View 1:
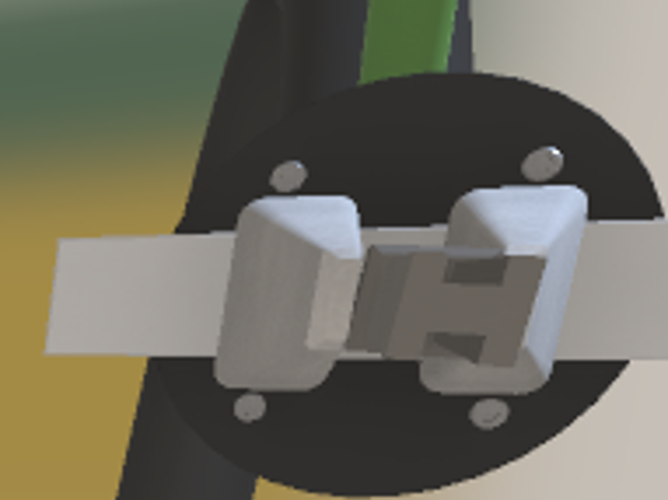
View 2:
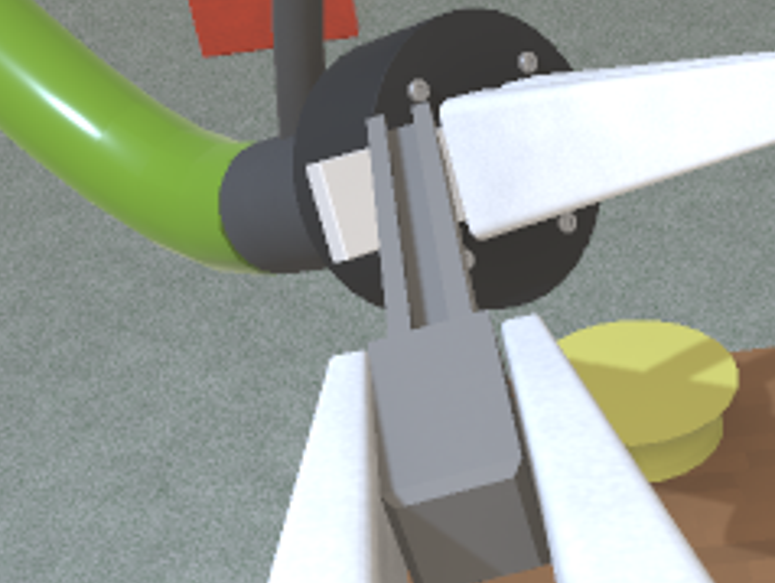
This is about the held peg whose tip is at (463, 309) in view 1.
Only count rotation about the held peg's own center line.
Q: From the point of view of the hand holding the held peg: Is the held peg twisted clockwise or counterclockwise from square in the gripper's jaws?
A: counterclockwise
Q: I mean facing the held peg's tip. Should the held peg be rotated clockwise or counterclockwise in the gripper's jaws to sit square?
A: counterclockwise
